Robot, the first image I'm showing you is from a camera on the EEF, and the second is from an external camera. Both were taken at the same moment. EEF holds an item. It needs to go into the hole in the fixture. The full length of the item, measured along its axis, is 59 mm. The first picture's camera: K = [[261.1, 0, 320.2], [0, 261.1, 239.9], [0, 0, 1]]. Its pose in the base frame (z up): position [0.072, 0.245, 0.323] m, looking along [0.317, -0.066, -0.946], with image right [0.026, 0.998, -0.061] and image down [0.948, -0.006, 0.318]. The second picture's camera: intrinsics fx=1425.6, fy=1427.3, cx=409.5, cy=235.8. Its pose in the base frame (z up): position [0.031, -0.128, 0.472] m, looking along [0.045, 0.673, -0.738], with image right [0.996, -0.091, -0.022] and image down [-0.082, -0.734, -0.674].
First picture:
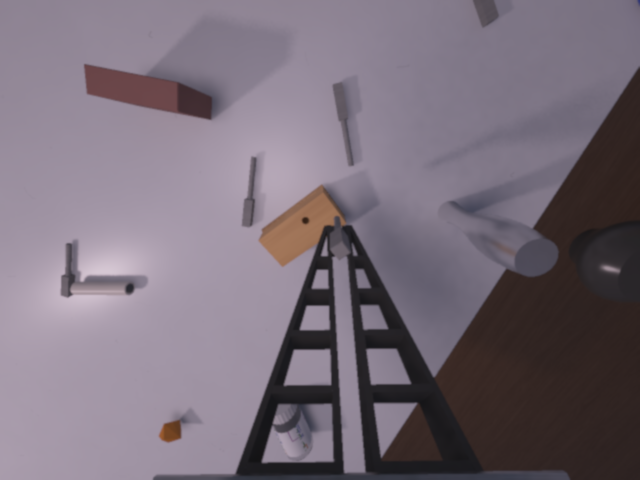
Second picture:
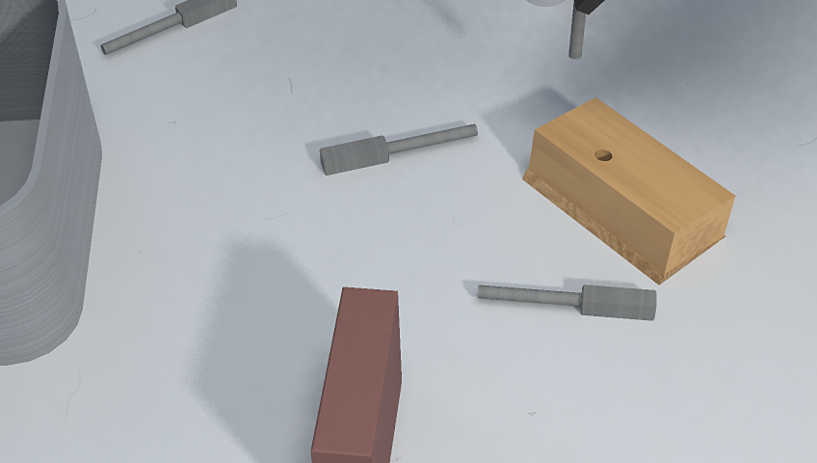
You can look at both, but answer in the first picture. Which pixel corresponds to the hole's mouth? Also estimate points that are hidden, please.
[305, 220]

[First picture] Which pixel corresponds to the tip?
[336, 218]

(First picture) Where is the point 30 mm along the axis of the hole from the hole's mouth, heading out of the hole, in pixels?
[303, 234]

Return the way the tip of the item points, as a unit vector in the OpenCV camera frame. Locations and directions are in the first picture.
[0.03, -0.34, 0.94]

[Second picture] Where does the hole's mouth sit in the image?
[603, 155]

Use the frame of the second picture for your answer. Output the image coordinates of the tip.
[575, 55]

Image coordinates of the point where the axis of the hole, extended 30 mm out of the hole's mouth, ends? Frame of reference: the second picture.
[617, 86]

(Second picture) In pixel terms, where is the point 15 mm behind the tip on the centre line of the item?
[578, 20]

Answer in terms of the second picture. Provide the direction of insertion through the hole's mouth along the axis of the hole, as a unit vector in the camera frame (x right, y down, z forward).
[-0.06, 0.72, 0.69]

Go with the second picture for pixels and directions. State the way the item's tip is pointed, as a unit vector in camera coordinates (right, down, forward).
[0.00, 0.70, 0.72]

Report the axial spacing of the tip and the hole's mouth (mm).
25.6 mm

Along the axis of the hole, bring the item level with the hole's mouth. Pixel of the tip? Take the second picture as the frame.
[565, 113]

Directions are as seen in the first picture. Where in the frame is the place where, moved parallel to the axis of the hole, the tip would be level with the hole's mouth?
[334, 208]

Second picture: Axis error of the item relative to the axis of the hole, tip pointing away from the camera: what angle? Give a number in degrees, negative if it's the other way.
+2.7

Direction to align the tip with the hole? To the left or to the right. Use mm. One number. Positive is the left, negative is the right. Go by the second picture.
-15.9

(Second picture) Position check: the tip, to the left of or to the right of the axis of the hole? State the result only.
left

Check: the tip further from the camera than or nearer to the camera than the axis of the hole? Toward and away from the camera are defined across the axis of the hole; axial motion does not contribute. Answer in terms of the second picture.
further
